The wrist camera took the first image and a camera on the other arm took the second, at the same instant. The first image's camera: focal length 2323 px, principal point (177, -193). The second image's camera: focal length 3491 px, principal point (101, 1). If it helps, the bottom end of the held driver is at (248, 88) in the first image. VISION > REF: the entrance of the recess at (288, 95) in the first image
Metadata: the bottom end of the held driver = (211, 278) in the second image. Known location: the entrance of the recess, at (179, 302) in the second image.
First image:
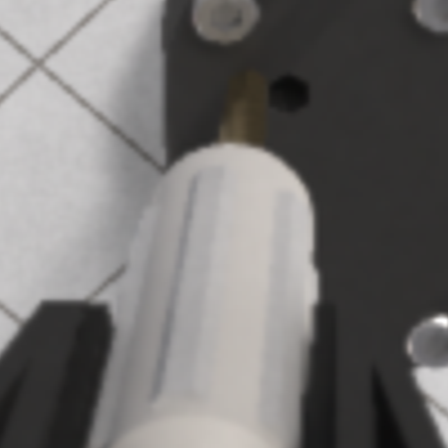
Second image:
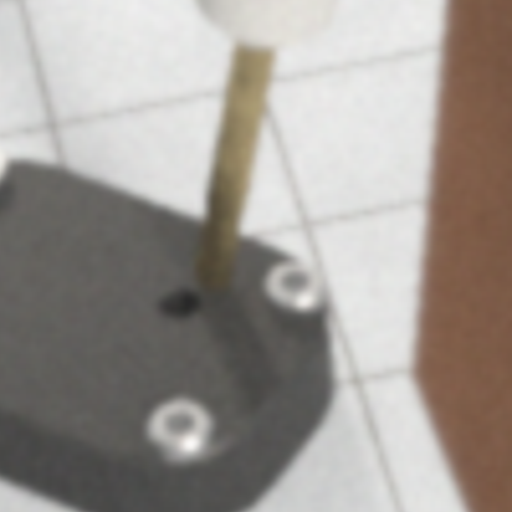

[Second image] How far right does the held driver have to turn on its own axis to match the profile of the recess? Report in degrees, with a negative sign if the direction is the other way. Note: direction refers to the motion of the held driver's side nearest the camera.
0
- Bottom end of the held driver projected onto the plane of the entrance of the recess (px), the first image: (248, 85)
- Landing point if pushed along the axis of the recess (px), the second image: (211, 281)
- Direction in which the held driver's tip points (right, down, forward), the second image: [-0.12, 0.76, 0.63]
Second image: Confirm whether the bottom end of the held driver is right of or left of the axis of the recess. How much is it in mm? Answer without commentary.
Right, 3.4 mm
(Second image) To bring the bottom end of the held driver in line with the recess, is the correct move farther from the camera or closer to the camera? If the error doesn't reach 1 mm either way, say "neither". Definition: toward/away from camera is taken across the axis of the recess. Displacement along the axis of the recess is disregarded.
Closer
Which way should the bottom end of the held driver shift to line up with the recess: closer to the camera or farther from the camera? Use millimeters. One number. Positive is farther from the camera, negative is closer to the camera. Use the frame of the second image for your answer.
-2.3
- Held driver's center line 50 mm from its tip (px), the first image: (222, 289)
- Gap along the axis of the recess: 0.5 mm
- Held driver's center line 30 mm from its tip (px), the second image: (255, 48)
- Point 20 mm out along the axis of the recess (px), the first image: (312, 202)
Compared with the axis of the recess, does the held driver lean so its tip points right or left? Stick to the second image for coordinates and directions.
Left
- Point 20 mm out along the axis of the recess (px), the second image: (159, 153)
